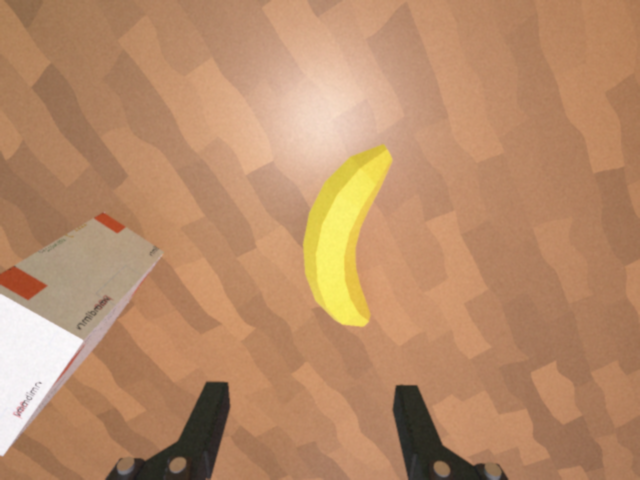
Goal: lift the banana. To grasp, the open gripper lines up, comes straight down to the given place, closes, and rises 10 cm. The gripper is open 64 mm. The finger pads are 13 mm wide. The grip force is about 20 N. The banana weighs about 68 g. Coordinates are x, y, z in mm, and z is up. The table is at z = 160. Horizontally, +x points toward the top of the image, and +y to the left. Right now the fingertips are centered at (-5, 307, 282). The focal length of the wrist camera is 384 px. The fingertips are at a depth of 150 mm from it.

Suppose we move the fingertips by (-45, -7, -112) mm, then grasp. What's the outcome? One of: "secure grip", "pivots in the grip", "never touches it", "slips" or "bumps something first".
slips
